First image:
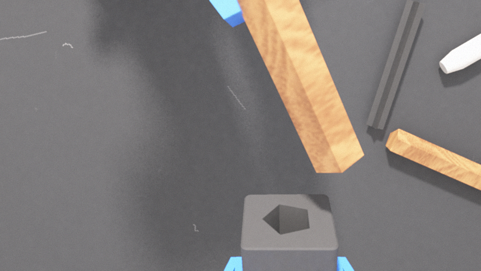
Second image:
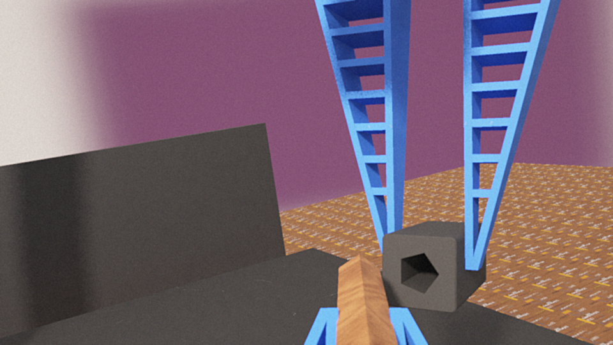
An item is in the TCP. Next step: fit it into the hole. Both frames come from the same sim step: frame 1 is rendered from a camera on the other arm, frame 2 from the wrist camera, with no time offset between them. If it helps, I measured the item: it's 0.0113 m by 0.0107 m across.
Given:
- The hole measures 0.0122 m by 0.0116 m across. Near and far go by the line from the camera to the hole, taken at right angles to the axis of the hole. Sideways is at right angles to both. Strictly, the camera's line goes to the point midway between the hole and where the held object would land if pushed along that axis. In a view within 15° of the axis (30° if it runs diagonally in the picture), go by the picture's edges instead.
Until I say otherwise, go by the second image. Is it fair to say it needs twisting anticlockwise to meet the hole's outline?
No

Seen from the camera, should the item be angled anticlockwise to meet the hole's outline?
No

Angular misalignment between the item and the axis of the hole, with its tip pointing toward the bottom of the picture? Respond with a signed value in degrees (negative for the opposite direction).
-15

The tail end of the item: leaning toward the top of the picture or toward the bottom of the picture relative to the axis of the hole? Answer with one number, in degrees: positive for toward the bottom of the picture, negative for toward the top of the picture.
+15

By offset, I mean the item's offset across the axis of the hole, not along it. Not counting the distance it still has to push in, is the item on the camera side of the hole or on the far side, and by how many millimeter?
On the far side, 9.5 mm.

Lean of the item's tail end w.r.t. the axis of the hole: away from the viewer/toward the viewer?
toward

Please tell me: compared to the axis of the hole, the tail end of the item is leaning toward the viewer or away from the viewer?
toward
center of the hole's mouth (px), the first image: [287, 218]
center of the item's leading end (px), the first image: [339, 161]
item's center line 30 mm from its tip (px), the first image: [286, 42]
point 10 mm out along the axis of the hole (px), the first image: [287, 185]
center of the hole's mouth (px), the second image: [417, 272]
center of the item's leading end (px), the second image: [359, 274]
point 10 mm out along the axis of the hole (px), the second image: [407, 278]
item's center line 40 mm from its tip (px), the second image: [363, 324]
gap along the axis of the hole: 0.0174 m
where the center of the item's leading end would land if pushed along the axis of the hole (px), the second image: [380, 265]
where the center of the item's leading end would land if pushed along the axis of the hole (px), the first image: [335, 222]

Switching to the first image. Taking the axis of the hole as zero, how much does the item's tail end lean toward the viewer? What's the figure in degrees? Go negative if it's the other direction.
-2

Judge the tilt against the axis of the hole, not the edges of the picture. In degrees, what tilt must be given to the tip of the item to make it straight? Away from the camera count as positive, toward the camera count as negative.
+2°
